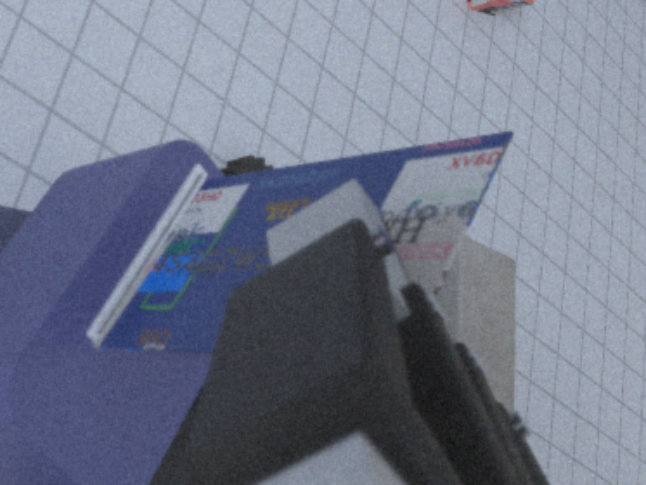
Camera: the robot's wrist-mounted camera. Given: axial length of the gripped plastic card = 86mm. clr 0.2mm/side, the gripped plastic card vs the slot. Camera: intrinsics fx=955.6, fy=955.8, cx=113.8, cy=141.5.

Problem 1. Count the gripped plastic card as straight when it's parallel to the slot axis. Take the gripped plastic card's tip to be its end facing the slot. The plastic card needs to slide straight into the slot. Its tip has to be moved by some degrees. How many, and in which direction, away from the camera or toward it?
4 degrees, toward the camera.
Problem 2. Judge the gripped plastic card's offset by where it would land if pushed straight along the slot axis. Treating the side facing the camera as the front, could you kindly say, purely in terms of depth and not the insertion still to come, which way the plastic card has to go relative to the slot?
Toward the back
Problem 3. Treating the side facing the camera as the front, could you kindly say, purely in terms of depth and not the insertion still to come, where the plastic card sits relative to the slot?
In front of it
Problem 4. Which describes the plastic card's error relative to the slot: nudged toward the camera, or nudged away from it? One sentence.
It's nudged toward the camera.
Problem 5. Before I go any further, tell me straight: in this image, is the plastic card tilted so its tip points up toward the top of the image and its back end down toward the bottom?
Yes
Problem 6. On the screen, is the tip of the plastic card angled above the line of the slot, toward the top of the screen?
Yes
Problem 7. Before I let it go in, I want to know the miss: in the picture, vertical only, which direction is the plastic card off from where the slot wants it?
Down
